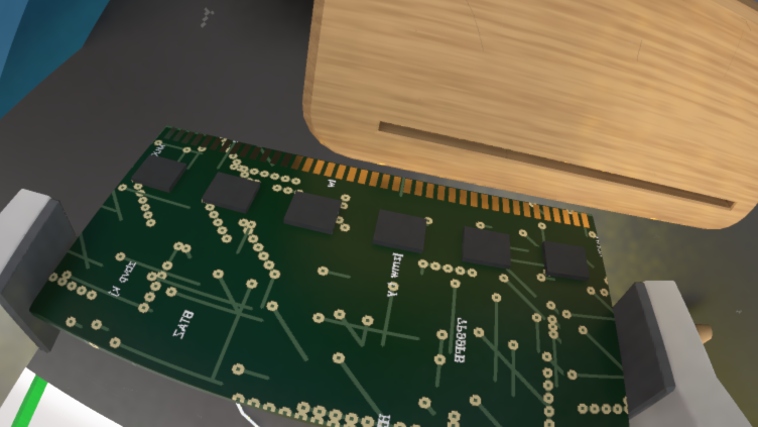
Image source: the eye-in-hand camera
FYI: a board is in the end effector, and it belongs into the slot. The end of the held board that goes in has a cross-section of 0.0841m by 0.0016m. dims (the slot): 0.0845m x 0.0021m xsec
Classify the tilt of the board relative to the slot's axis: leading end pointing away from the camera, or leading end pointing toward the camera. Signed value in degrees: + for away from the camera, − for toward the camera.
1
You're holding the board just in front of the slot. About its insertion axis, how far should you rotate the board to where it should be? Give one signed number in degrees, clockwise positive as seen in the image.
+3°
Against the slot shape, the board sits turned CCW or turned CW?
CCW
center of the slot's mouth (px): (592, 174)
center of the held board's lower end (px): (375, 174)
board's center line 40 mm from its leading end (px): (321, 383)
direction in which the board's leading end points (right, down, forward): [0.18, -0.59, 0.79]
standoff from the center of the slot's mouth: 4 mm
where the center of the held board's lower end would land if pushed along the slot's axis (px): (377, 161)
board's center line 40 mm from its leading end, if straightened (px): (339, 388)
